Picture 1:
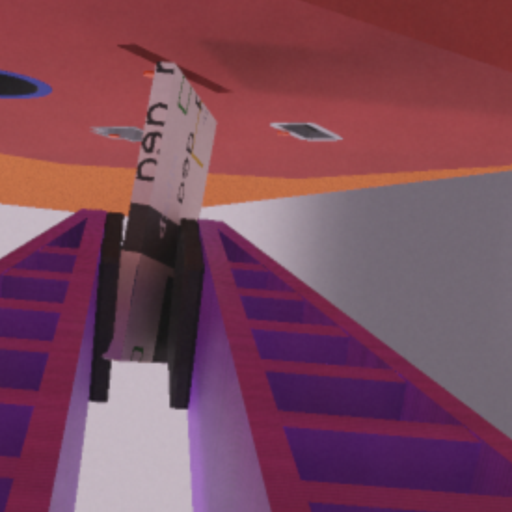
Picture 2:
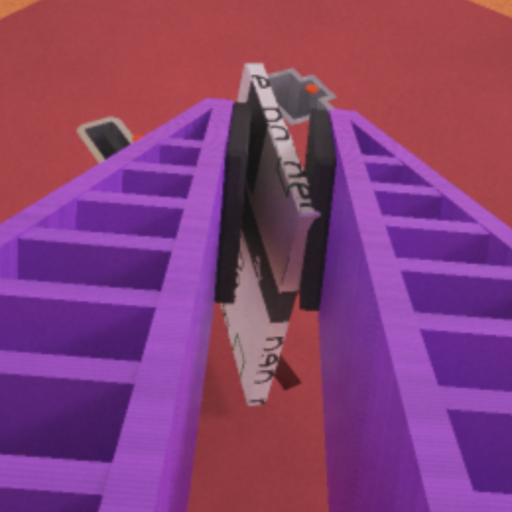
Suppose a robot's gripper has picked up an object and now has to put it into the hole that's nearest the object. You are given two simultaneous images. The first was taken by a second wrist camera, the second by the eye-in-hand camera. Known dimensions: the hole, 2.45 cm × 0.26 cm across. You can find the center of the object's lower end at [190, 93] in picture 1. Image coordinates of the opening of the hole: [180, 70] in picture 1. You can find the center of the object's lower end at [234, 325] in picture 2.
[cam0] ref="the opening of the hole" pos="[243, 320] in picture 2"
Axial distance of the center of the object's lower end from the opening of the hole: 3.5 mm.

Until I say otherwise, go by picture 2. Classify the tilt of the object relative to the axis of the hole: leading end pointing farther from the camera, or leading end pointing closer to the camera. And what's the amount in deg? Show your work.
If it were straight, the object would be seen about 42° from end-on
It's seen about 40° from end-on
Its rear end leans 42 - 40 = 2° closer to the camera, so its leading end points farther from the camera
Answer: 2° farther

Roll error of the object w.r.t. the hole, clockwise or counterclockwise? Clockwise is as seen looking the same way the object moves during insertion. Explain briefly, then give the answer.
Across its leading end, its midline runs from [226, 325] to [242, 324]
Matched to the hole, that would run from [226, 327] to [241, 322]
So it's rolled about 17° clockwise
Answer: clockwise

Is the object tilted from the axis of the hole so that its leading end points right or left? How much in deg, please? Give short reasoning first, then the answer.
Leading end at [234, 325]
30 mm back along its center line: [276, 146]
If it were straight, that would be at [249, 136]
The difference has a component of 27.5 px right
At about 9.4 px/mm, that's 27.5 / 9.4 = 2.9 mm
Its rear end leans asin(2.9 / 30) = 6° that way, so its leading end points left
Answer: 6° left

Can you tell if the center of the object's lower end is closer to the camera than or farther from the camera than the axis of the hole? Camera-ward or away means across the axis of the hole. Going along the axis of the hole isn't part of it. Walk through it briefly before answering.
Picture 2: leading end at [234, 325], hole at [243, 320]
Picture 1: leading end at [190, 93], hole at [180, 70]
Let g be the gap along the axis, d the offset away from picture 2's camera, and s the offset to the right in picture 2
s ≈ -1.2 mm
In picture 2 it looks -0.7 mm out along the axis: 0.67 g + 0.74 d + 0.01 s = -0.7
In picture 1 it looks 2.5 mm out along the axis: 0.97 g + 0.23 d - 0.01 s = 2.5
Solving: g = 3.5 mm, d = -4.1 mm
Answer: closer

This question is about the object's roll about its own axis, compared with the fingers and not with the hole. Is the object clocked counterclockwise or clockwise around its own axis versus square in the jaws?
counterclockwise

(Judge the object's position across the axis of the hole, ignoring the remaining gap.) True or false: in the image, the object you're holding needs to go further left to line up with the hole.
False

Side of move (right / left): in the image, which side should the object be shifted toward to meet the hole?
Right

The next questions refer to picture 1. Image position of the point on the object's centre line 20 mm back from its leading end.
[159, 259]

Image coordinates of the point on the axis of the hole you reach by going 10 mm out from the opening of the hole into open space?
[173, 151]

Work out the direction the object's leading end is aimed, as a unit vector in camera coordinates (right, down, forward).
[0.18, -0.98, 0.07]

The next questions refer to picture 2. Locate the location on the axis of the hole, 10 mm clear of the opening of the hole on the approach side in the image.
[248, 266]

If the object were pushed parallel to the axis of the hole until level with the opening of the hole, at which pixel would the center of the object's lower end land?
[232, 343]

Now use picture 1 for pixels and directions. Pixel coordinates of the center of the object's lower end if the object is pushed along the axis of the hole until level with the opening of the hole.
[192, 63]
